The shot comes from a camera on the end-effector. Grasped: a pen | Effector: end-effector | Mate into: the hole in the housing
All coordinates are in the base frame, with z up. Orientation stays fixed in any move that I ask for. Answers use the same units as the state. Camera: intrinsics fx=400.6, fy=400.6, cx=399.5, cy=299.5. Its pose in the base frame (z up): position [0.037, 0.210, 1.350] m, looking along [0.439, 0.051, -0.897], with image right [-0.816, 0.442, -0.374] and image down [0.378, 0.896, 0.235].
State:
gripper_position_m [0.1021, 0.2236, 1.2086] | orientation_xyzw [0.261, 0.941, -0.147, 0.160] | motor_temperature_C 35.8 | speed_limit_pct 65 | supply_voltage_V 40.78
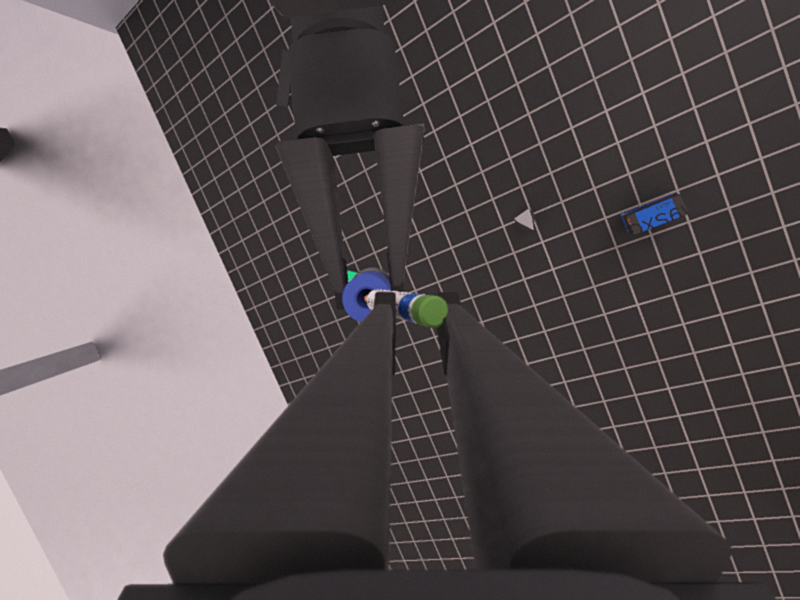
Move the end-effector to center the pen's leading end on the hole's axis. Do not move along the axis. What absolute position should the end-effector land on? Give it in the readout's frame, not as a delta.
[0.1029, 0.2254, 1.2088]
